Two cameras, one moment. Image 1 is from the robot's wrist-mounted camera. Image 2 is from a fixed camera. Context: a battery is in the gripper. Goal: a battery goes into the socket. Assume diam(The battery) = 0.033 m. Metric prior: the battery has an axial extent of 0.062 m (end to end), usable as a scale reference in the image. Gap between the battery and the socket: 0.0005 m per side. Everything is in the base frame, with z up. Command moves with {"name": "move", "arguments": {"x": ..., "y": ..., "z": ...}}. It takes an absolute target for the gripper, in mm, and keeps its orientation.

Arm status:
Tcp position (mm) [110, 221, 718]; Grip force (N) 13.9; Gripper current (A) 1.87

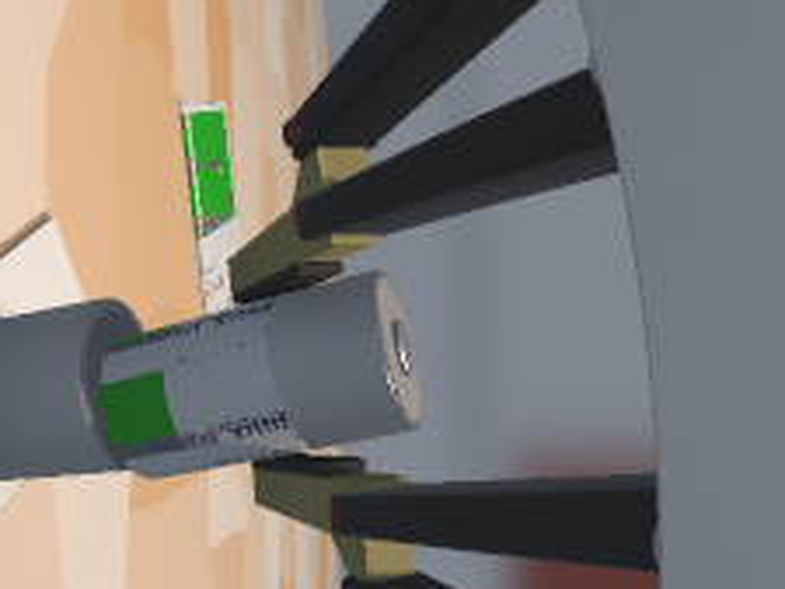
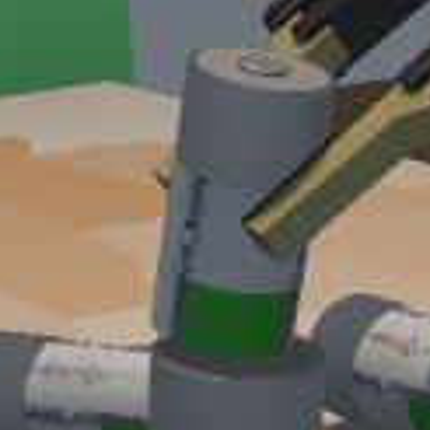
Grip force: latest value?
13.9 N
